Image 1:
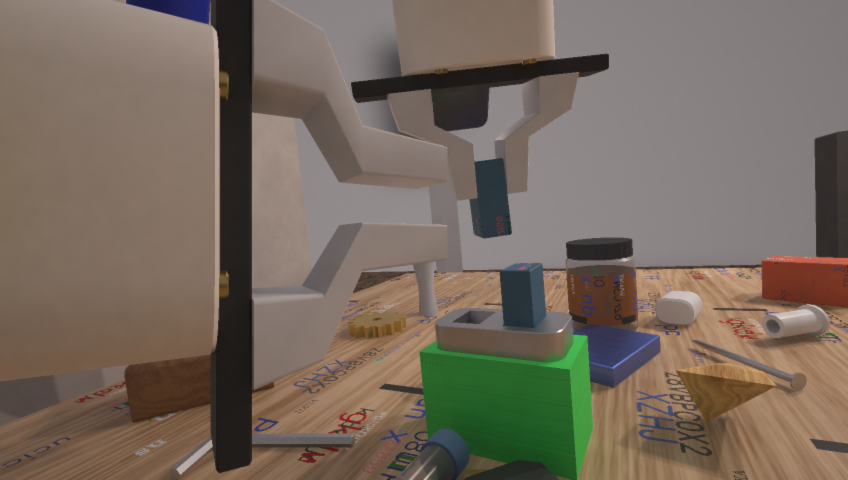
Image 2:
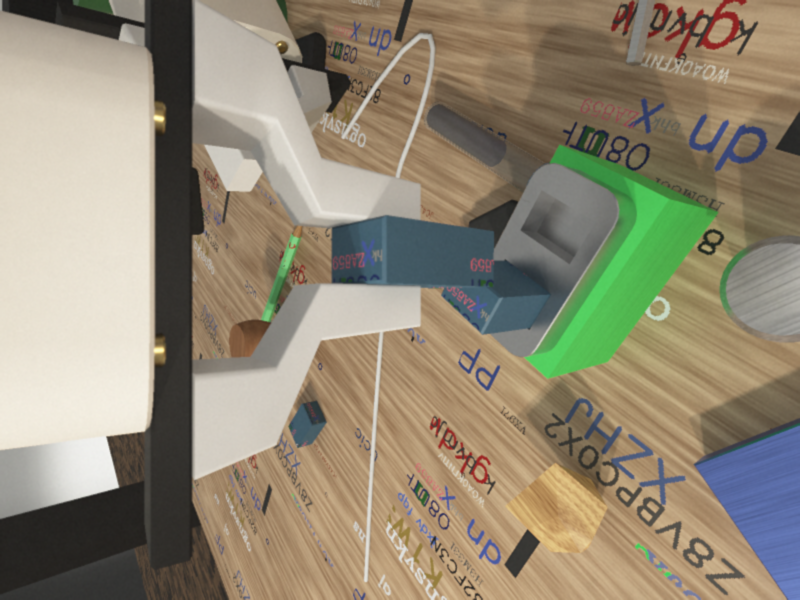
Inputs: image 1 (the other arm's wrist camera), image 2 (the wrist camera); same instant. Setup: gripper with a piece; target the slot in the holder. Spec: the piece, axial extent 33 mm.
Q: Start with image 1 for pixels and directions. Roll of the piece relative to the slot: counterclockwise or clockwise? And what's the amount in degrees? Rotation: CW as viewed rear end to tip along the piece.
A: 35° counterclockwise
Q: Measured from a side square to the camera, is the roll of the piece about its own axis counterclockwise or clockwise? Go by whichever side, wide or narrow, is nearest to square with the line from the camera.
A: Counterclockwise
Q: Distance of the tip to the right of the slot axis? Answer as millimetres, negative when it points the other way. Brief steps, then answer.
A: Tip at (492, 235), slot at (474, 316)
Gap along the axis ≈ 37.3 mm
Pushed straight in, it lands at (498, 315)
Its miss has a component of 24.2 px right
Scale that way ≈ 2.19 px/mm
Offset = 24.2 / 2.19 = 11.1 mm
Final answer: 11.1
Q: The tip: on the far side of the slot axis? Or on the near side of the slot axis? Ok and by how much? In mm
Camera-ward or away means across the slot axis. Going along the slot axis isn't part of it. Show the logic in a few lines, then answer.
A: Image 1: tip at (492, 235), slot at (474, 316)
Image 2: tip at (464, 261), slot at (555, 226)
Let g be the gap along the axis, d the offset away from image 1's camera, and s the offset to the right in image 1
s ≈ 11.1 mm
In image 1 it looks 35.6 mm out along the axis: 0.96 g + 0.27 d - 0.01 s = 35.6
In image 2 it looks 19.8 mm out along the axis: 0.52 g - 0.86 d - 0.01 s = 19.8
Solving: g = 37.4 mm, d = -0.6 mm
Final answer: 0.6 mm to the near side
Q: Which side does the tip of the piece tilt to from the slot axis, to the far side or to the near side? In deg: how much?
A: 2° to the far side
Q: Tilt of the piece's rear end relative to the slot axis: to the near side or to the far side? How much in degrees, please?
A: 2° to the near side
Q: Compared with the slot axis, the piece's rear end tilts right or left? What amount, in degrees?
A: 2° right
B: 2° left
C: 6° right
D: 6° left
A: B
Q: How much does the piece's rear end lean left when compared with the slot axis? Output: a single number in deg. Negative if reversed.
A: 2
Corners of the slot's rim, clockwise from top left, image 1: (451, 322), (470, 310), (496, 311), (479, 324)
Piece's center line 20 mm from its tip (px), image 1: (486, 190)
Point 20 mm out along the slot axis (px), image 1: (470, 274)
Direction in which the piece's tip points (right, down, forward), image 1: [0.14, 0.98, 0.11]
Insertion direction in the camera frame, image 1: [0.09, 0.99, 0.08]
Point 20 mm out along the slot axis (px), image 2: (515, 221)
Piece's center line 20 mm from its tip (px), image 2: (402, 256)
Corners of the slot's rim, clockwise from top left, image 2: (541, 190), (595, 222), (569, 264), (520, 230)
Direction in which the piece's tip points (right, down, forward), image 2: [0.77, 0.00, 0.64]
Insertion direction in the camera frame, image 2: [0.75, -0.04, 0.65]
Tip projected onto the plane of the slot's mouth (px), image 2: (546, 263)
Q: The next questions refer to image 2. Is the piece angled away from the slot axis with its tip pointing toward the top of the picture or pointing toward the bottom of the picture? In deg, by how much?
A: 2° down
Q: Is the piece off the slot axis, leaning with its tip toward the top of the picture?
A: No
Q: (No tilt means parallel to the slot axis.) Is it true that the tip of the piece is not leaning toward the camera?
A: No
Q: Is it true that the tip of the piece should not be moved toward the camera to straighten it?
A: Yes
